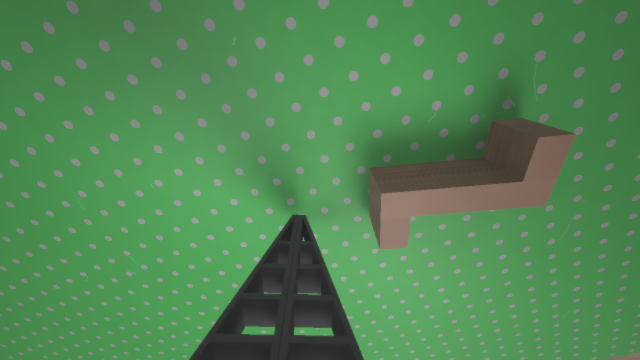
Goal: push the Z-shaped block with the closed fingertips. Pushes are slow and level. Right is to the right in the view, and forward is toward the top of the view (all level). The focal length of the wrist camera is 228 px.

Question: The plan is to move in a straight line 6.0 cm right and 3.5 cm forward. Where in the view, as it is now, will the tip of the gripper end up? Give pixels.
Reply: (414, 169)

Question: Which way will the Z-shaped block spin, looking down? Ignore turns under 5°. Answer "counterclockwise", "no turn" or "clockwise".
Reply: clockwise

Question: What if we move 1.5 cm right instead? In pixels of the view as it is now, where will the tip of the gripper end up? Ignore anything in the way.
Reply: (324, 224)

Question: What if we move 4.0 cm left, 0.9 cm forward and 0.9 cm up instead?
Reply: (221, 221)

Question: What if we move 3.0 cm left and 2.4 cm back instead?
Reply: (252, 255)
